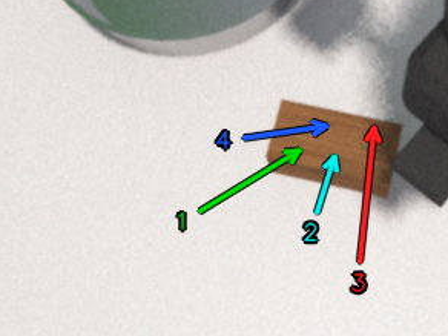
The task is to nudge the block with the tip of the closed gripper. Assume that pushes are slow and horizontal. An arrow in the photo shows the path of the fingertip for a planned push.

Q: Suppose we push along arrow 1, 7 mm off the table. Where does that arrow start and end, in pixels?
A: From (200, 210) to (298, 150)

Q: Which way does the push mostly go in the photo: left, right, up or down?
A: right

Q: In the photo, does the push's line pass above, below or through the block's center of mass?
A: Above it

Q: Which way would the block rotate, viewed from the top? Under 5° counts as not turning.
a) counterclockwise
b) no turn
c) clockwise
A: c
